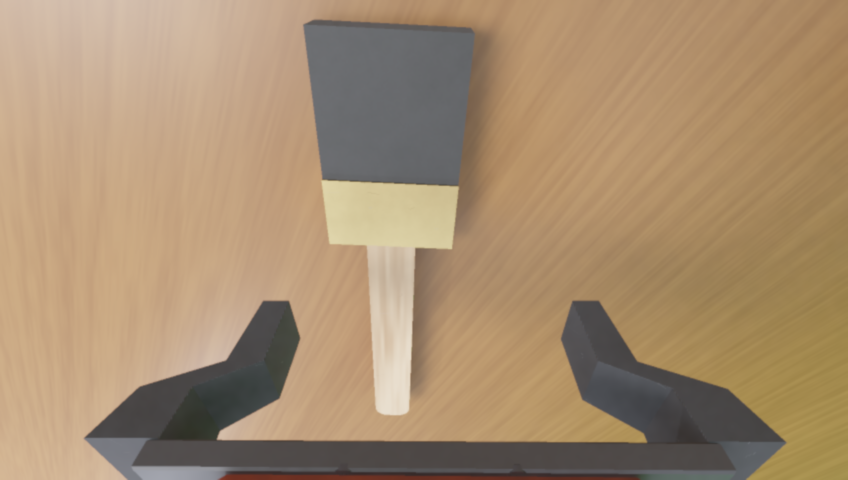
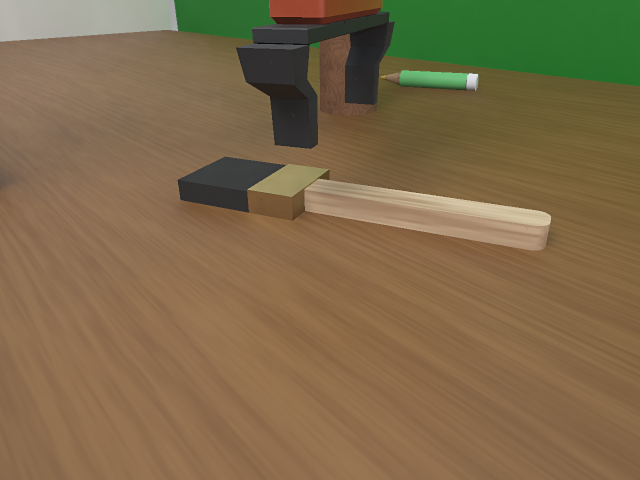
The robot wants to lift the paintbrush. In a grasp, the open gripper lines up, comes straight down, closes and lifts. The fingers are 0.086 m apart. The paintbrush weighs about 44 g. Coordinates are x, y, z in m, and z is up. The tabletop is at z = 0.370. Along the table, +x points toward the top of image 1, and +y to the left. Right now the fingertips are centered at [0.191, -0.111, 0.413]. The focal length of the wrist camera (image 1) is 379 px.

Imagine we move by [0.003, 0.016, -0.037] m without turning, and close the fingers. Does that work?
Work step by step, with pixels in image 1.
Open fingertips: [278, 244] and [497, 244]
Their height above the table: 0.006 m
Way in: clear.
The fingers overlap it by 0.007 m from their tips.
Width at the pads: 0.044 m
Once gripped, the pads press on it head-on.
Weight: about 44 g
Center of mass: [392, 243], 0.003 m horizontally from the middle of where it's gripped
The pads can hold that.
Answer: Yes

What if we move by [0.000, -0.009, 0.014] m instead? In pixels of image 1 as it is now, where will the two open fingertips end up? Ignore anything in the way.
[310, 357] and [610, 358]

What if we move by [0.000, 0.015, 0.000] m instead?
[247, 319] and [517, 320]

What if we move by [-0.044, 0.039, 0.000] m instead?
[218, 397] and [440, 398]

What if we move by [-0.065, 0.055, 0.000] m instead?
[195, 425] and [398, 426]

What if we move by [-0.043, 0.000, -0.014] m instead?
[325, 364] and [533, 365]

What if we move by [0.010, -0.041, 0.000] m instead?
[424, 298] and [712, 298]

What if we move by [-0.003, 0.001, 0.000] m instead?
[294, 326] and [561, 326]
